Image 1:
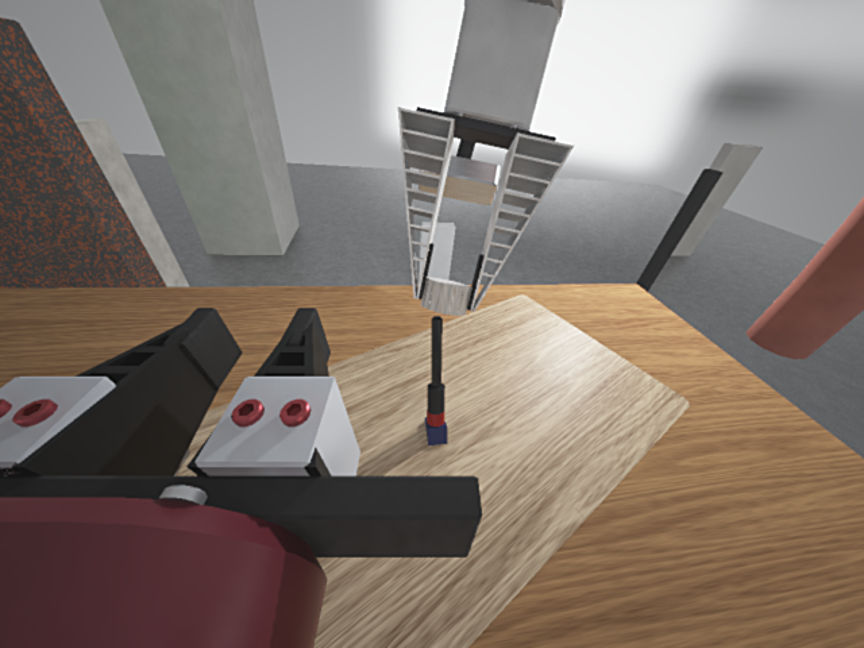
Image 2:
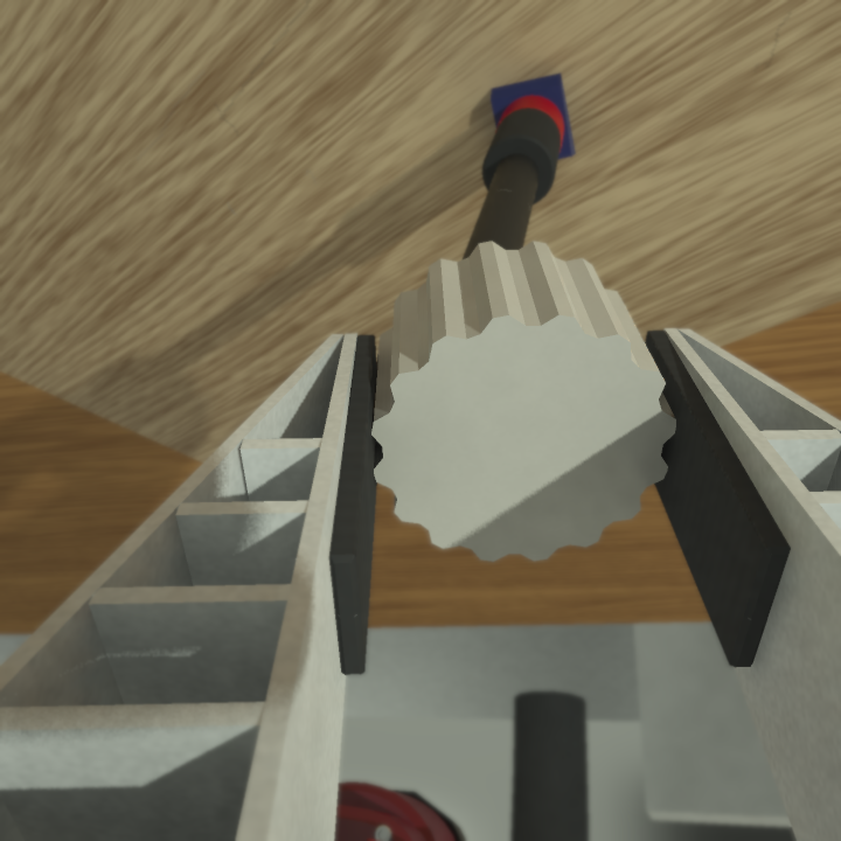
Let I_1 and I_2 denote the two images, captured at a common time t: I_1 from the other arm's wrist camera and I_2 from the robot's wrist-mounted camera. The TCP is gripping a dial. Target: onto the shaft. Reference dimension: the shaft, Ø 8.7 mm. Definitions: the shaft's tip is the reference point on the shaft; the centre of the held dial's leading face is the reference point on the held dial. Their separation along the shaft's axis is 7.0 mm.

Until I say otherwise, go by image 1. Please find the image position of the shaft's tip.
x=437, y=316
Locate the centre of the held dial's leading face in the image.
x=443, y=309
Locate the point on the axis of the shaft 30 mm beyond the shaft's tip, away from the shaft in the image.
x=437, y=278
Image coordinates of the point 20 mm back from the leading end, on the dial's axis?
x=449, y=283
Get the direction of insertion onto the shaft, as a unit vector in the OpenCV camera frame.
[-0.01, 0.97, 0.24]
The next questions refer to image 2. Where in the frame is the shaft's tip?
x=479, y=300
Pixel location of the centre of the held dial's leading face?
x=504, y=361
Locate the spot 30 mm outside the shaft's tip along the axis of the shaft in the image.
x=442, y=420
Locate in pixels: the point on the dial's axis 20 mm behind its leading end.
x=521, y=446
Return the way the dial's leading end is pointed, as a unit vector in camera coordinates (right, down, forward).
[-0.02, -0.55, 0.84]
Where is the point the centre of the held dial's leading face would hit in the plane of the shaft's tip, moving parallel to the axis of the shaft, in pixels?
x=510, y=337
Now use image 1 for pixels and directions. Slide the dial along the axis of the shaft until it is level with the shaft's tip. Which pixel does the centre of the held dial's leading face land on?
x=442, y=318
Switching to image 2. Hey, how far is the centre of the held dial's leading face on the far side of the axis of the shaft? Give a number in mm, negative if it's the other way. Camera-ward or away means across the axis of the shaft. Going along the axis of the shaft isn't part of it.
4.5
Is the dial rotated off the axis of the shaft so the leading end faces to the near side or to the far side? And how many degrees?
Far side, 3°
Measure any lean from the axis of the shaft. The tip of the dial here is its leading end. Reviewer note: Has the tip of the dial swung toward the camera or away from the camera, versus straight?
The tip has swung 3° away from the camera.
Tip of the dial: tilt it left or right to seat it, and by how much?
Right by 11°
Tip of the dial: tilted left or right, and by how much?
Left by 11°
